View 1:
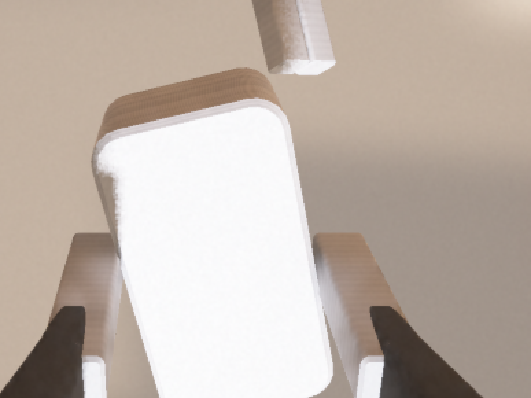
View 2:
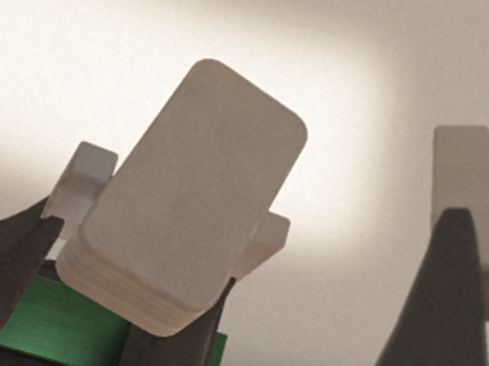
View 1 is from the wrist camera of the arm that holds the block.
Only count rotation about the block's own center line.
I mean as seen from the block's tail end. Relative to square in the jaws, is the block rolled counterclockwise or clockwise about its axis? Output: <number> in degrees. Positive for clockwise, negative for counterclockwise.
-13.5

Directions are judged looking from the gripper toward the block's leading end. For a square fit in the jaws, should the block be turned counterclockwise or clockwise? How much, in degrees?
clockwise, 13.5°

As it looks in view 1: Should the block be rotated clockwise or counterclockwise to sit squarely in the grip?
clockwise

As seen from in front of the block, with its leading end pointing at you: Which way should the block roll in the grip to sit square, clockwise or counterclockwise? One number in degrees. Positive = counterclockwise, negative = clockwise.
13.5
